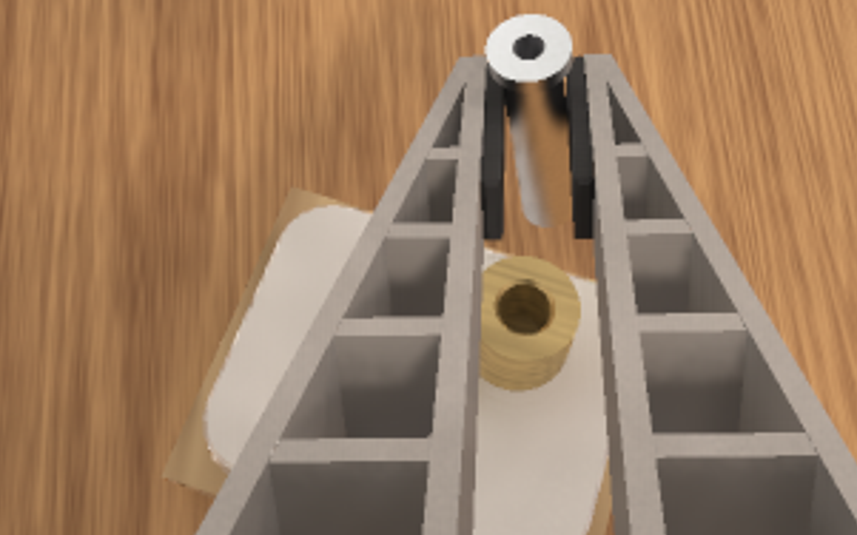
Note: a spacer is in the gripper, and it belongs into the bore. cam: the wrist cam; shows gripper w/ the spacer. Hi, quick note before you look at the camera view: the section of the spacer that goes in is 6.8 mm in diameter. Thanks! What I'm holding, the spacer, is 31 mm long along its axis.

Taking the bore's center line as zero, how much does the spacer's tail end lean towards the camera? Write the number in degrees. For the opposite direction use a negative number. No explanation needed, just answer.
-1
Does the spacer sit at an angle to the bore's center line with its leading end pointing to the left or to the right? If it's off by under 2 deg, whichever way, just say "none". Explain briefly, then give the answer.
Leading end at [549, 204]
30 mm back along its center line: [529, 54]
If it were straight, that would be at [584, 70]
The difference has a component of 57.1 px to the left
At about 9.38 px/mm, that's 57.1 / 9.38 = 6.1 mm
Its tail end leans asin(6.1 / 30) = 12° that way, so its leading end points to the right
=> right
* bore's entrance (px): [525, 306]
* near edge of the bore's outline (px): [518, 330]
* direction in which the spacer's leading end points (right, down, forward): [0.09, 0.59, 0.80]
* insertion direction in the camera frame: [-0.10, 0.54, 0.84]
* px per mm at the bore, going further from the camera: 6.3
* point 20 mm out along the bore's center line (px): [541, 245]
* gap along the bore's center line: 31.8 mm
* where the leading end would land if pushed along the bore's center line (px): [522, 307]
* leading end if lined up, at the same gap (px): [552, 203]
